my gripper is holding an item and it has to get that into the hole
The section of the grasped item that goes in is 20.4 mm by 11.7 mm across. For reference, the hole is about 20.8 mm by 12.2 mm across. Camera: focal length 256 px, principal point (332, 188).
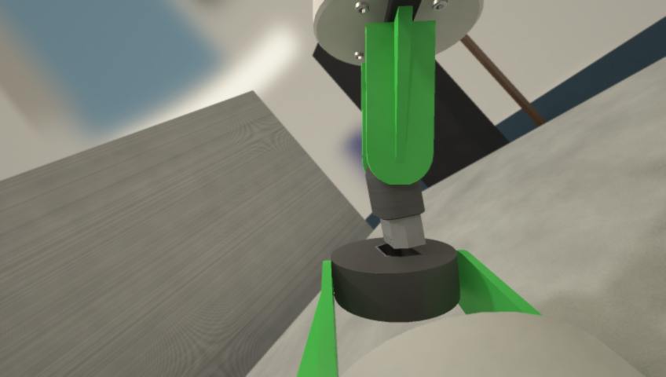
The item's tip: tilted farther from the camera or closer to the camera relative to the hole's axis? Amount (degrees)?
1.4° farther
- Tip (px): (402, 242)
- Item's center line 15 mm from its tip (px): (395, 207)
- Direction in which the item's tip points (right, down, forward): [0.19, 0.98, 0.03]
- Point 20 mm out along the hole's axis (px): (391, 203)
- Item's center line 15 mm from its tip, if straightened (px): (399, 206)
